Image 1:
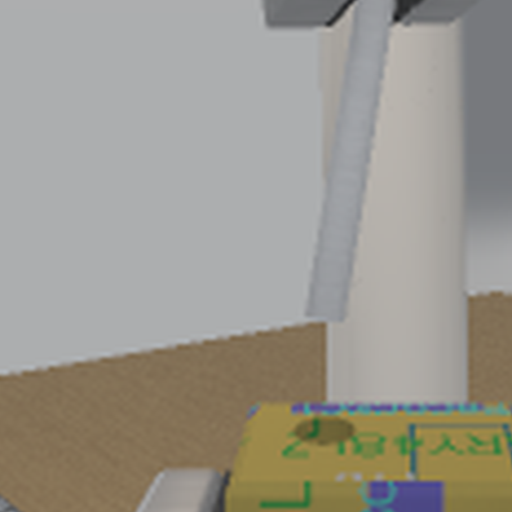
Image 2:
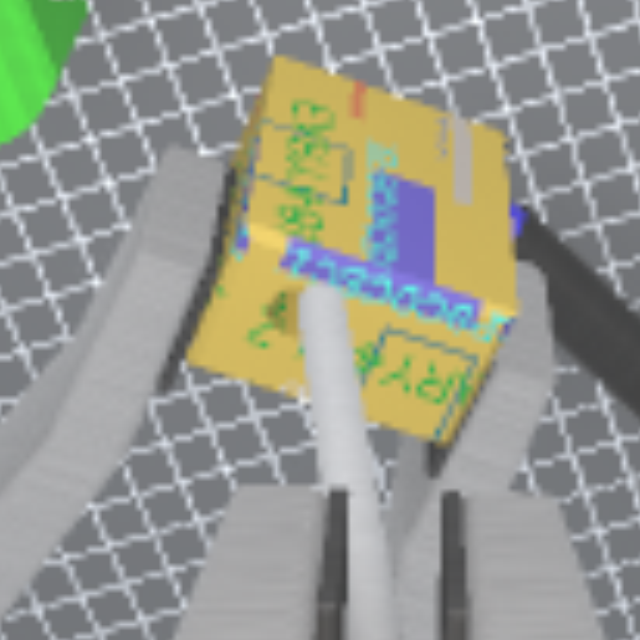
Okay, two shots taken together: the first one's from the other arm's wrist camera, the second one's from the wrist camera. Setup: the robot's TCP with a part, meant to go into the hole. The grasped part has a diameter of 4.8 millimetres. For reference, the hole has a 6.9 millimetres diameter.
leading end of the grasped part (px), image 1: (325,316)
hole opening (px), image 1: (325,430)
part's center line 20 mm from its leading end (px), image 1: (351,148)
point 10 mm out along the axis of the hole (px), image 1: (324,340)
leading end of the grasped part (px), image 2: (320,302)
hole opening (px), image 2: (299,313)
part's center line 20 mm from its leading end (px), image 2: (343,455)
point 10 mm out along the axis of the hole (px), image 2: (291,380)
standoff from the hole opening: 9 mm
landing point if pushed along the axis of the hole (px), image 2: (326,243)
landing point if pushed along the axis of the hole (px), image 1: (325,394)

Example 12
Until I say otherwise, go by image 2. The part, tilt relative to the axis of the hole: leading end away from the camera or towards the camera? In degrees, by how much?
1 degree away

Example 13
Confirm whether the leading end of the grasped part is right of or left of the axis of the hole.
right

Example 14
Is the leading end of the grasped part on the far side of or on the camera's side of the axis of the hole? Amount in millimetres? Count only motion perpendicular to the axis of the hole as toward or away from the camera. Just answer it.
9 mm to the camera's side

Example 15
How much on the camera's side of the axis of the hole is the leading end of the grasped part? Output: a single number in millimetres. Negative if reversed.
9

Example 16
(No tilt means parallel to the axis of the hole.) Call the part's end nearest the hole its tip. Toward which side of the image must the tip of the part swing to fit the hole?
Right

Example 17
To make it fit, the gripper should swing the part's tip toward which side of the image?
Right

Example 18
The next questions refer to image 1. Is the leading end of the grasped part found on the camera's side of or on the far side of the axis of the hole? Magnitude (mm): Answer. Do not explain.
10 mm to the far side

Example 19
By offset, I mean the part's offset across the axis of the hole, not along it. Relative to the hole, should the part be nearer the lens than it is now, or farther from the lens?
Nearer
